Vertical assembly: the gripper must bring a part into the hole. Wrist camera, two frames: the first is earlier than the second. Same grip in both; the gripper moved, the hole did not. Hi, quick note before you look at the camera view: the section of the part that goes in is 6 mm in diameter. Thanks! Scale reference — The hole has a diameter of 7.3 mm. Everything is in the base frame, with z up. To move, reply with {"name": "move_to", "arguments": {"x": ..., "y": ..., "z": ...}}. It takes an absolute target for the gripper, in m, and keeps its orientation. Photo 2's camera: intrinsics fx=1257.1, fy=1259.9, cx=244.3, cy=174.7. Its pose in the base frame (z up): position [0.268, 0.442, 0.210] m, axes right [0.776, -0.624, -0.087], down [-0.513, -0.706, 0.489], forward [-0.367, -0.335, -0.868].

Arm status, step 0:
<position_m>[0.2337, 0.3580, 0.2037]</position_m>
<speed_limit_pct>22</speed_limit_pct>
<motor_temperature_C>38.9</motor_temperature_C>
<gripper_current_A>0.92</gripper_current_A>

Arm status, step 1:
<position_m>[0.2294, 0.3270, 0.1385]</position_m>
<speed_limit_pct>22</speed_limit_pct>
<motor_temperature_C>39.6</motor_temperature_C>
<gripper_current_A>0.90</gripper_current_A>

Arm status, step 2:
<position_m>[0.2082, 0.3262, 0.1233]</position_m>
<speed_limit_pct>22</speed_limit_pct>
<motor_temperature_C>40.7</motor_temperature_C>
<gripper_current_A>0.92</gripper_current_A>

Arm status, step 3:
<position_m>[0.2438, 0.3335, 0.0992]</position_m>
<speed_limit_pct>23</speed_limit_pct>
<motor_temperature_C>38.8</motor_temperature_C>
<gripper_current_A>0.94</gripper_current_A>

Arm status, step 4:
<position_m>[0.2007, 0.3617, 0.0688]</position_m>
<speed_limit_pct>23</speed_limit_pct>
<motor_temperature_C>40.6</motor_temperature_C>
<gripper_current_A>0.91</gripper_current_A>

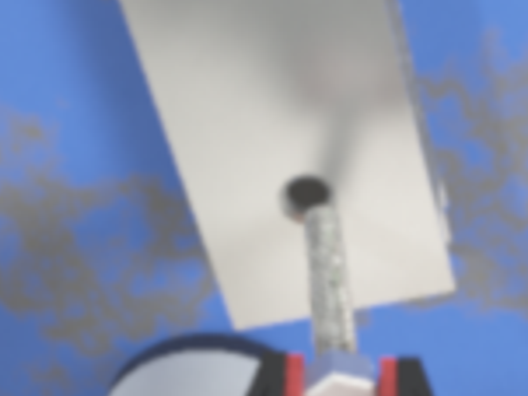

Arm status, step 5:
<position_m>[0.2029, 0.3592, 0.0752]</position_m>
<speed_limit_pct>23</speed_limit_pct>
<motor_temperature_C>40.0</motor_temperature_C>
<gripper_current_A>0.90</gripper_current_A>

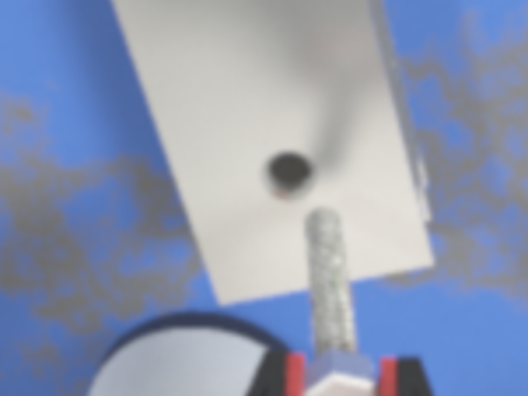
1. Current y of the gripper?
0.3592
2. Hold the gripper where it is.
{"name": "move_to", "arguments": {"x": 0.2029, "y": 0.3592, "z": 0.0752}}
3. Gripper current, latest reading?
0.90 A
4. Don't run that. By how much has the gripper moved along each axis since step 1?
[-0.0265, 0.0322, -0.0633]
